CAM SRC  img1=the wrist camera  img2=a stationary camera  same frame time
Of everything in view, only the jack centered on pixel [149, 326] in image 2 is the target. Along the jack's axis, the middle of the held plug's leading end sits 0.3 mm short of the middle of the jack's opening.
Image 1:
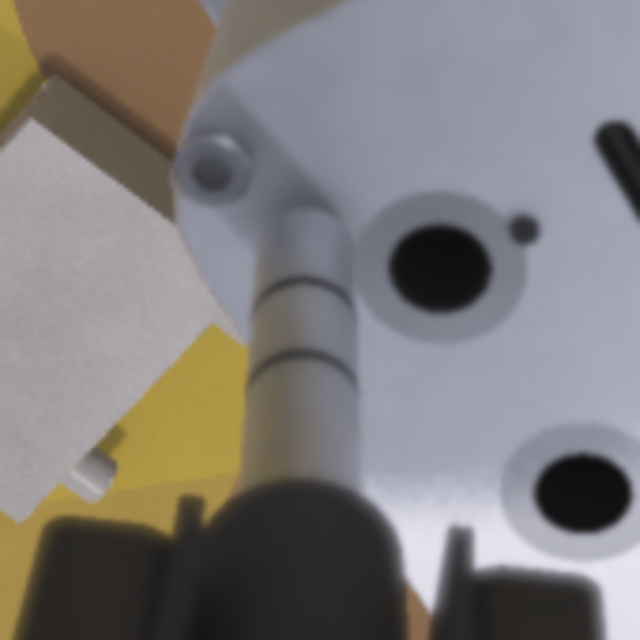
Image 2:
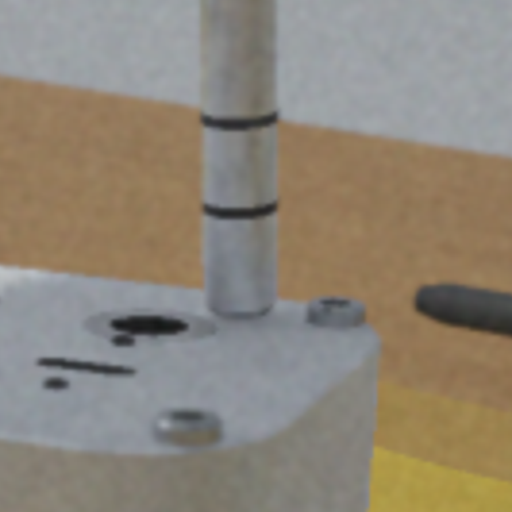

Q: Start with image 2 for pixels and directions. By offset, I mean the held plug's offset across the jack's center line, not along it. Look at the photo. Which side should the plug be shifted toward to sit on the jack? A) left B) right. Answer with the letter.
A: A
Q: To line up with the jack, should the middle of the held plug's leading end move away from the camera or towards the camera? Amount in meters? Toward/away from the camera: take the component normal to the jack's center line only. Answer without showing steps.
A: 0.0045 m towards
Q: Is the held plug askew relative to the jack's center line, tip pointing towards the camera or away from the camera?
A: Away
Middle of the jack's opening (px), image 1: [440, 268]
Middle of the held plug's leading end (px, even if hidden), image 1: [305, 244]
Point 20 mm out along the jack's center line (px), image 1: [436, 463]
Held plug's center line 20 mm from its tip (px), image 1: [301, 436]
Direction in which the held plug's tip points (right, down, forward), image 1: [-0.01, -0.33, 0.94]
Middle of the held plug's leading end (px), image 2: [240, 312]
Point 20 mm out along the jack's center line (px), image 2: [158, 87]
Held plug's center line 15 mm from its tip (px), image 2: [239, 139]
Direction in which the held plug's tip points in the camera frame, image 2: [0.05, 0.91, 0.40]
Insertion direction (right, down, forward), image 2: [-0.01, 0.93, 0.37]
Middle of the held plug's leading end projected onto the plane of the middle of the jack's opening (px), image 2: [240, 316]
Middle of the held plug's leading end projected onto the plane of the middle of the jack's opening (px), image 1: [305, 242]
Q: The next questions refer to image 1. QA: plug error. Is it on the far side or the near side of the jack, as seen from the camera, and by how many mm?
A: Near side, 1.0 mm
